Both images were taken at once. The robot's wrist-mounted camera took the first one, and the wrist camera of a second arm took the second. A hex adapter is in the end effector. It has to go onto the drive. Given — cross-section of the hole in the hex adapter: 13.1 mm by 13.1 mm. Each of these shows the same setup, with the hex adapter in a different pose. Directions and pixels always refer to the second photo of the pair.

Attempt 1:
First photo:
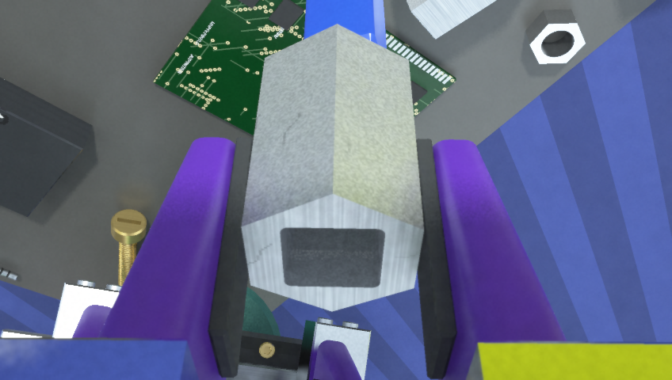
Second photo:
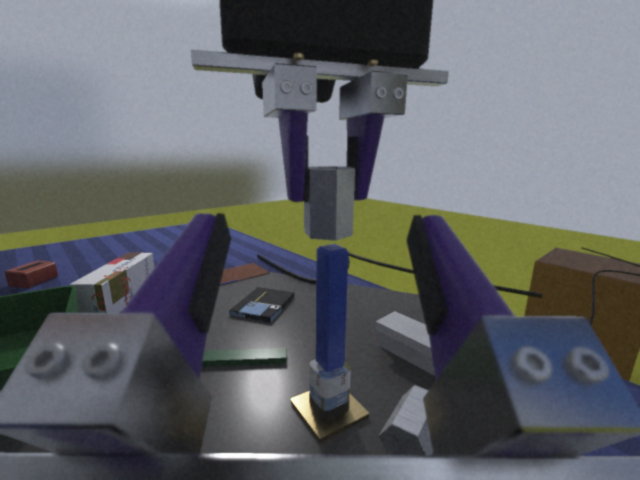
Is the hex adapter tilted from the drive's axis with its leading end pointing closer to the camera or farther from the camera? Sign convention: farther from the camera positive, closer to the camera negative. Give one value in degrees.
1
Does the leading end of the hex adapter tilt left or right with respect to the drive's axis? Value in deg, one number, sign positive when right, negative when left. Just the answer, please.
0
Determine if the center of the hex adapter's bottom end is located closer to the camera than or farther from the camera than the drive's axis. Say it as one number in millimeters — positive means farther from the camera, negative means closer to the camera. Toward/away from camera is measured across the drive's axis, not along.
1.7
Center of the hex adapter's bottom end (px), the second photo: (328, 233)
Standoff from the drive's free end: 6.7 mm

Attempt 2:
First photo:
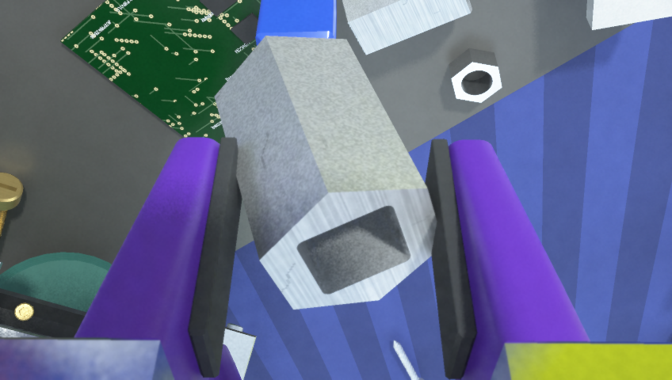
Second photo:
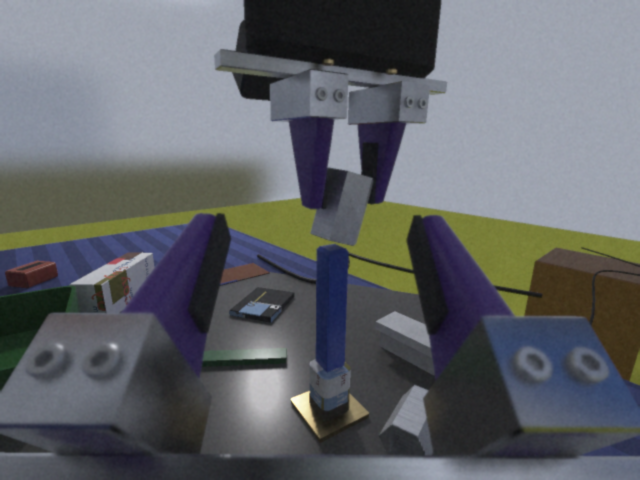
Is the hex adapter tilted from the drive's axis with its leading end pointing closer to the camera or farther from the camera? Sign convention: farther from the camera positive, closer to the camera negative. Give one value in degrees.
-10
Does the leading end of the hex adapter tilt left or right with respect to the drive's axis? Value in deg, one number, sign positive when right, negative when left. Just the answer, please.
-14
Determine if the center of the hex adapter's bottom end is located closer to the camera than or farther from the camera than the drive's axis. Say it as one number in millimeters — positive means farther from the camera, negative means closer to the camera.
-1.6
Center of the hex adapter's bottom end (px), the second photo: (333, 239)
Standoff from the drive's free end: 4.8 mm

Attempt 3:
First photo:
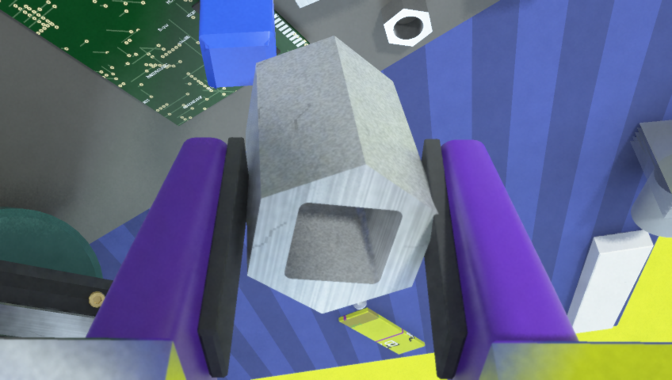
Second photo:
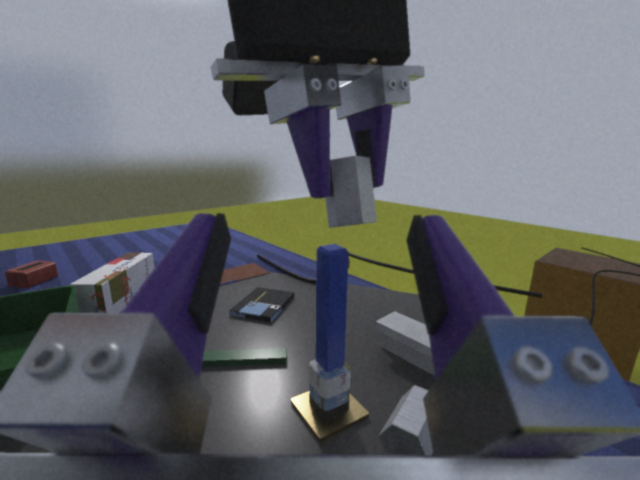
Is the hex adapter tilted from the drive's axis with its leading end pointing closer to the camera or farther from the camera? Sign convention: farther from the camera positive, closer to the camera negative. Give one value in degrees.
-14
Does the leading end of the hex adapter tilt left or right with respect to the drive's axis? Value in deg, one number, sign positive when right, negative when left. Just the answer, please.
9
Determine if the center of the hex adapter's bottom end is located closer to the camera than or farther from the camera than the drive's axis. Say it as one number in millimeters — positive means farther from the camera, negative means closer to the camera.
7.8
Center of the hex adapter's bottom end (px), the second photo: (352, 225)
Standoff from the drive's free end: 10.3 mm

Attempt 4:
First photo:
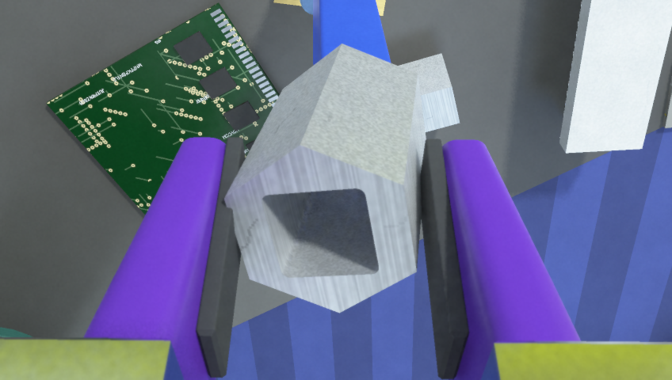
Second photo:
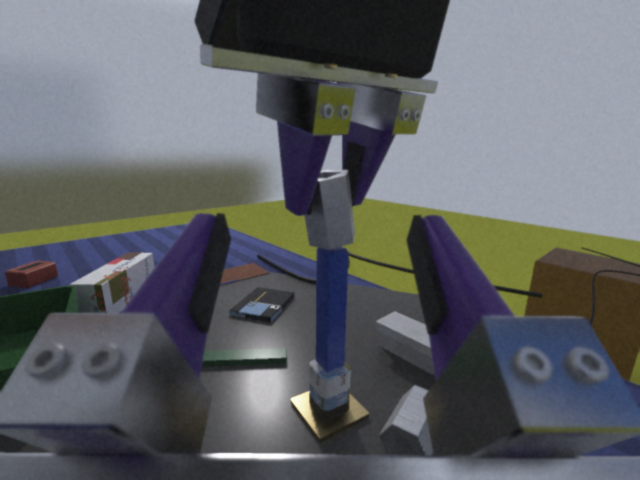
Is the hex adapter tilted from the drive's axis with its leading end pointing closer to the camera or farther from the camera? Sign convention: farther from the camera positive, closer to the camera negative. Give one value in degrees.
6
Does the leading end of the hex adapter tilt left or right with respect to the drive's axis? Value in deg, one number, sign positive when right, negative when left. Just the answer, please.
9
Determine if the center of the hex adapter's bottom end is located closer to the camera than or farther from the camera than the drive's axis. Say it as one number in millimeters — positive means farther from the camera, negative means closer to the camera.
0.1
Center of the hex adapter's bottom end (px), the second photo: (332, 239)
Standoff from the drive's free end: 4.0 mm

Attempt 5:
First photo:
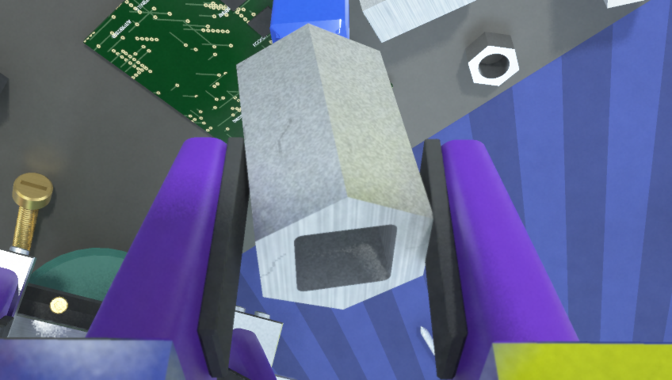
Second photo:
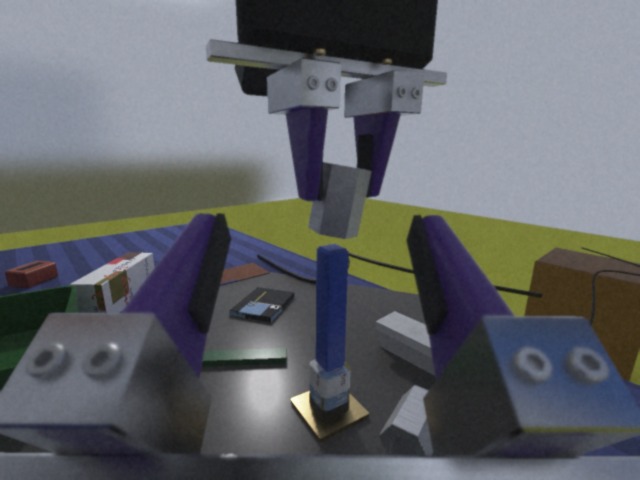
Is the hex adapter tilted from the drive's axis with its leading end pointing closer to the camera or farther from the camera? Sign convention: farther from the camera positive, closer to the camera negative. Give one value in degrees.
-3
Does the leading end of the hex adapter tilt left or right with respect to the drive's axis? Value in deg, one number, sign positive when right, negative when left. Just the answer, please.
-10
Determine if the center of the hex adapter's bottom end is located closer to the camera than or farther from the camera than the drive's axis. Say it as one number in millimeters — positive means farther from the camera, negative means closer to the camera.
0.1
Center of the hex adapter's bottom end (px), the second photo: (332, 232)
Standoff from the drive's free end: 8.0 mm
